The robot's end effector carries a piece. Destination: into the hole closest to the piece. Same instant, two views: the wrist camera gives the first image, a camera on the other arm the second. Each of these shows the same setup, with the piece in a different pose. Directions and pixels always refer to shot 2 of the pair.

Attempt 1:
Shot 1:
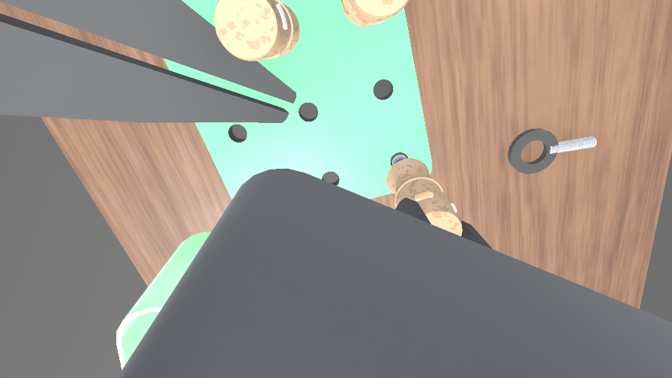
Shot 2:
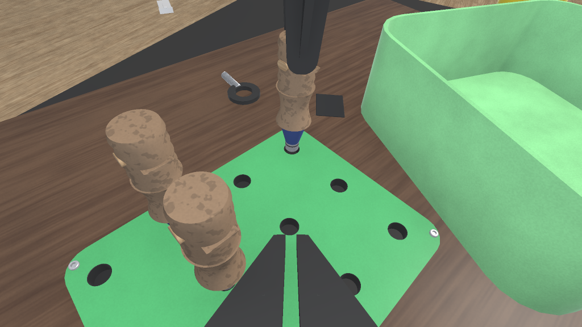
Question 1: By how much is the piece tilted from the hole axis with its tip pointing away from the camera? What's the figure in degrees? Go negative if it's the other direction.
0.0

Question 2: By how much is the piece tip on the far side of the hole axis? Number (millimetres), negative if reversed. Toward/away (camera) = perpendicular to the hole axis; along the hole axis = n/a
0
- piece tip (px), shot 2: (291, 147)
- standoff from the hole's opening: 1 mm

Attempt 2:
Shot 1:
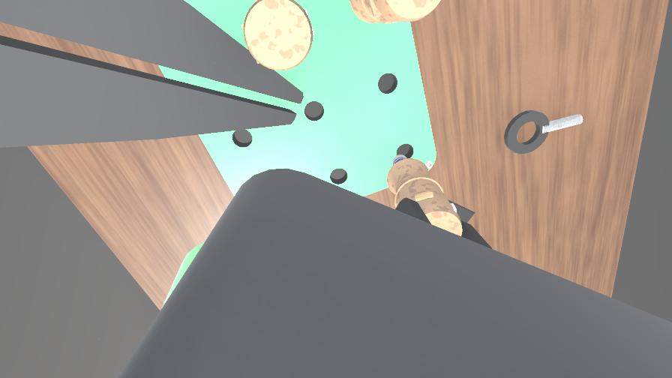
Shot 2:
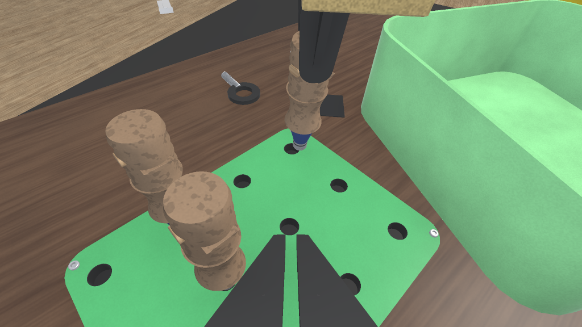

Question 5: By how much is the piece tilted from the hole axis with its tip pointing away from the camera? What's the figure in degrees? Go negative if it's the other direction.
7.5

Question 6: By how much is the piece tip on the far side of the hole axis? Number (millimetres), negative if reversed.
-3
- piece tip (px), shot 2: (299, 145)
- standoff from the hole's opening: 6 mm

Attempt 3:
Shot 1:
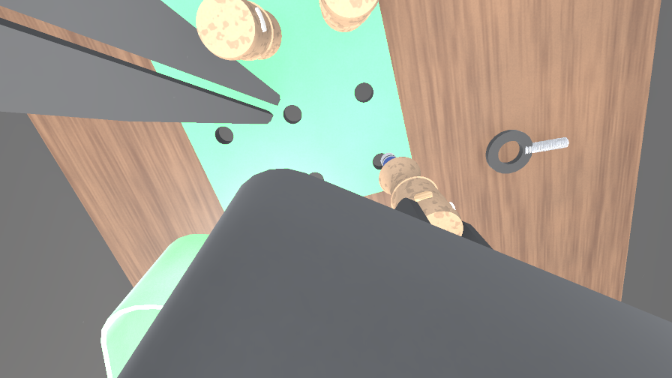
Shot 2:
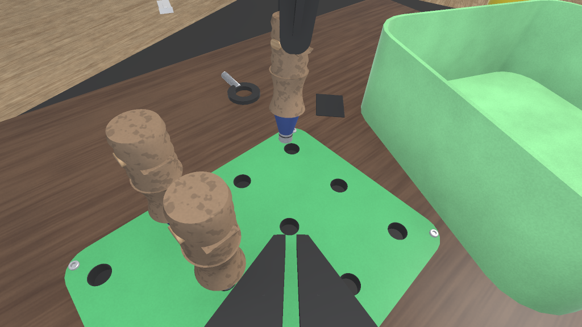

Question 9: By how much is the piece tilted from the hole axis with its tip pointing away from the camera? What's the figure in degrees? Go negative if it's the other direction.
-5.7

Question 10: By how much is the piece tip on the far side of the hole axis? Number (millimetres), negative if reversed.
0
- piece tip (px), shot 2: (285, 139)
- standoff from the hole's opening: 7 mm
